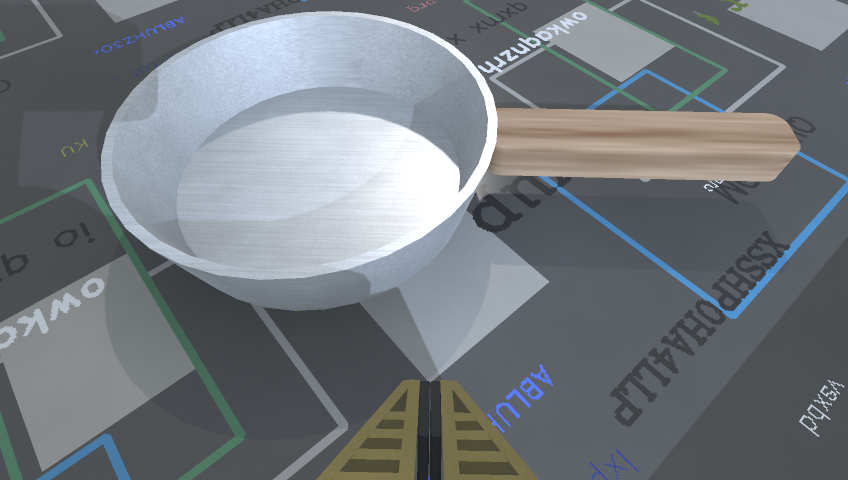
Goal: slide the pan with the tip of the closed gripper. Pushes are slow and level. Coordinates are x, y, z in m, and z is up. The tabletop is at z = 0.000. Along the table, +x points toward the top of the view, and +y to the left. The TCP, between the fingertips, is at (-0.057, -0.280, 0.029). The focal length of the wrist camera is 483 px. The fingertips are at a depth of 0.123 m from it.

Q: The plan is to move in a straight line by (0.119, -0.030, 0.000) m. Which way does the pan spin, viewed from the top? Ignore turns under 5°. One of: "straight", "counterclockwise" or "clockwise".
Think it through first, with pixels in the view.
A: The push goes from (429, 401) to (503, 98).
In the view, it goes mostly up.
The center of mass is at (339, 161). Projected to the push's height, it's at (332, 128).
The push's line passes right of the center of mass.
Pushing up, right of the center of mass, turns it counterclockwise.
Answer: counterclockwise
